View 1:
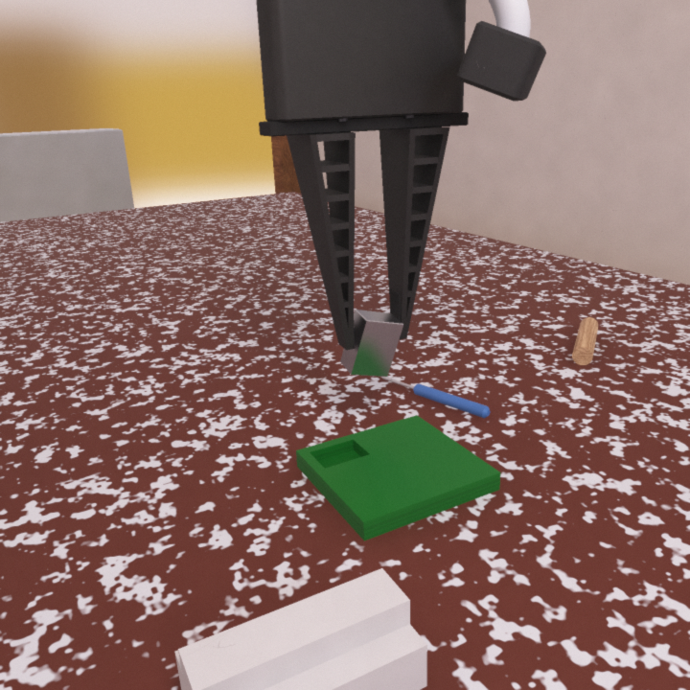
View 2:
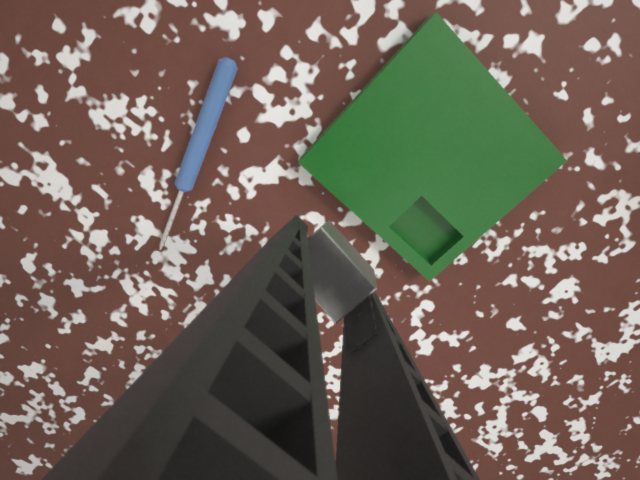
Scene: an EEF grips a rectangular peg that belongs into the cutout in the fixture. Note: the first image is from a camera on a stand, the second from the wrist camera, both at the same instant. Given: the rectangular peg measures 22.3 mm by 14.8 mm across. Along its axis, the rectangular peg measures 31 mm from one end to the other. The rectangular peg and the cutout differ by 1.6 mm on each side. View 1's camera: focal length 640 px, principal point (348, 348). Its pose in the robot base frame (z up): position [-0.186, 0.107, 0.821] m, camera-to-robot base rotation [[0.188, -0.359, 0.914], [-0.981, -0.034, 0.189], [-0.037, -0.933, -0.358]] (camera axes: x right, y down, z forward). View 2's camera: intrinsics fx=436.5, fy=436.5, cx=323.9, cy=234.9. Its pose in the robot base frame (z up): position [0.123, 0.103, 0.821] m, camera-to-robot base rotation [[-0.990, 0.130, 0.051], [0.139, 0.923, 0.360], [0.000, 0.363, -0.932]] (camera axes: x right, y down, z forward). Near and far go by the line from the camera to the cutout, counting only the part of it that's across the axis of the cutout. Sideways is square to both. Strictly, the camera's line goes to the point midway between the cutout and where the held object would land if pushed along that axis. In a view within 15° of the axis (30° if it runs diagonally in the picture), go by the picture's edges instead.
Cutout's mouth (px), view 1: (339, 453)
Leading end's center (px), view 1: (363, 369)
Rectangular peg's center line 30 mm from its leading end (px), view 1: (378, 318)
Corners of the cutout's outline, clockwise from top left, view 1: (309, 452), (353, 439), (370, 454), (324, 468)
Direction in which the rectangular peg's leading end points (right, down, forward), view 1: [-0.26, 0.90, 0.36]
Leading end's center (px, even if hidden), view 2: (335, 259)
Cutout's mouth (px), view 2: (426, 231)
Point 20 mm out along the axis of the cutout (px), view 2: (438, 251)
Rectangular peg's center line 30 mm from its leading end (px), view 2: (328, 274)
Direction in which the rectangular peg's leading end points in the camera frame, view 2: [0.09, -0.09, 0.99]
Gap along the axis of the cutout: 30.6 mm
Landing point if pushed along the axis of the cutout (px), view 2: (333, 227)
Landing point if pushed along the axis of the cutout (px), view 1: (365, 420)

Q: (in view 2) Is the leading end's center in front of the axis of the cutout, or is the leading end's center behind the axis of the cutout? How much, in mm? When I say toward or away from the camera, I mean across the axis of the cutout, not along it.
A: In front, 14.5 mm

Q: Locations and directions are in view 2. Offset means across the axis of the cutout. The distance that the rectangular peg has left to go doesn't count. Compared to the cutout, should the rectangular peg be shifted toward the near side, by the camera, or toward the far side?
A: Toward the far side, 14.5 mm.

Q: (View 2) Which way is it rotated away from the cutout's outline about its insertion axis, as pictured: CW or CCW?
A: CW

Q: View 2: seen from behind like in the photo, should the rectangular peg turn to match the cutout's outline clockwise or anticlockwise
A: anticlockwise

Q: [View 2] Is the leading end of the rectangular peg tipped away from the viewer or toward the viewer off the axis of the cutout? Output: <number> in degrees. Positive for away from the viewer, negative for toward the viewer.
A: +16.9

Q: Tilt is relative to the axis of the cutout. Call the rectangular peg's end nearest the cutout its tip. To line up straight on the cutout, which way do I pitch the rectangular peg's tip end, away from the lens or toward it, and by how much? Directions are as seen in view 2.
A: Toward the lens, 16.9°

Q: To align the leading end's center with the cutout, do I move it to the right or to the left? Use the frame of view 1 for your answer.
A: Left

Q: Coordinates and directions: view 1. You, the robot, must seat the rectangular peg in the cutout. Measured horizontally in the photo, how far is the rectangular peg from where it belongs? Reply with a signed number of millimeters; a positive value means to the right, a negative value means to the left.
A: +14.2 mm
